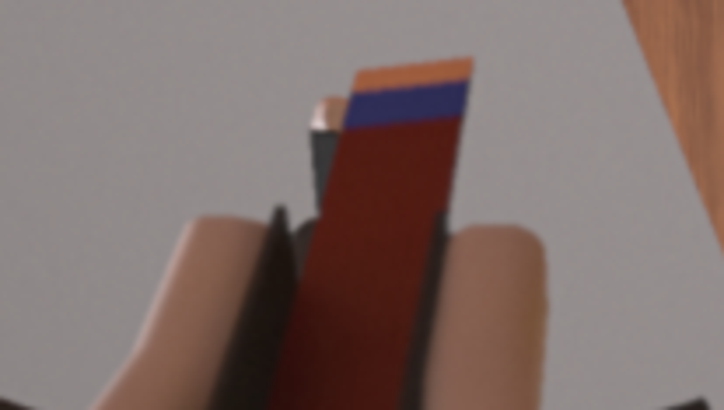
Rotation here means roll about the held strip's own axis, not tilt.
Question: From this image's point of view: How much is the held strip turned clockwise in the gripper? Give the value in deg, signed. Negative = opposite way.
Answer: -8

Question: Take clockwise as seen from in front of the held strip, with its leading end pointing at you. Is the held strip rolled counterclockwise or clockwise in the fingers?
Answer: Clockwise
